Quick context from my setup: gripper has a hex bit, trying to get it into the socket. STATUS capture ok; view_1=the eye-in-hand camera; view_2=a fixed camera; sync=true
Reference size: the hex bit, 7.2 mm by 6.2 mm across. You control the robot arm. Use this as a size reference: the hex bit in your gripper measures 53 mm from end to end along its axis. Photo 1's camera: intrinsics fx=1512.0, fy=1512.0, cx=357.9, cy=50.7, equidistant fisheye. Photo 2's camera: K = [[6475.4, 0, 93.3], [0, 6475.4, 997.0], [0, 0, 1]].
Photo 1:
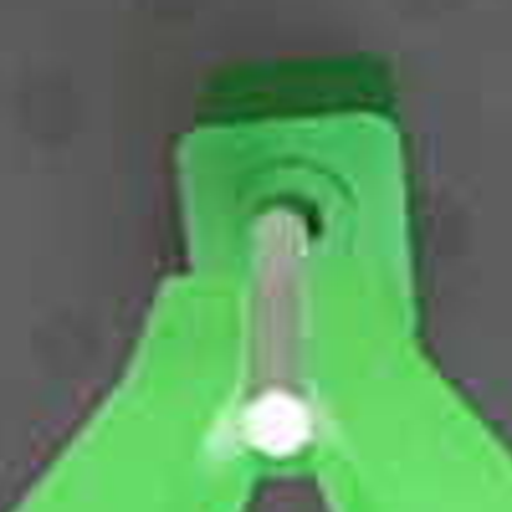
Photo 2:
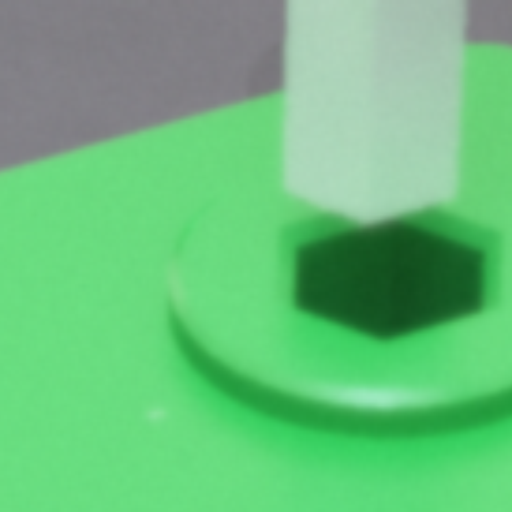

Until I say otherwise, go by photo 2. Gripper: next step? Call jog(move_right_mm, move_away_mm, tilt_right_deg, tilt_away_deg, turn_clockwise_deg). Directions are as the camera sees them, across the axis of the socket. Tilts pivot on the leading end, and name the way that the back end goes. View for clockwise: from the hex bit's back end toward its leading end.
jog(0.7, -1.4, -1, 2, 0)
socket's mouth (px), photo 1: (292, 222)
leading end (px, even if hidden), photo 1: (279, 231)
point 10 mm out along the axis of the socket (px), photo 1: (289, 250)
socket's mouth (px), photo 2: (388, 266)
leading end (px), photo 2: (371, 173)
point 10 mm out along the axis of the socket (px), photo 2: (393, 33)
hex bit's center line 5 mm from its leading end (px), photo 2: (375, 59)
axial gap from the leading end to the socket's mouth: 3.1 mm
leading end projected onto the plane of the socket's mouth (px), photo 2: (370, 244)
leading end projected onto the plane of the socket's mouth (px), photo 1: (280, 223)
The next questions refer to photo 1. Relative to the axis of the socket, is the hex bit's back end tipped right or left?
right
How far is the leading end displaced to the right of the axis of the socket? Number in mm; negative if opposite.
-1.5
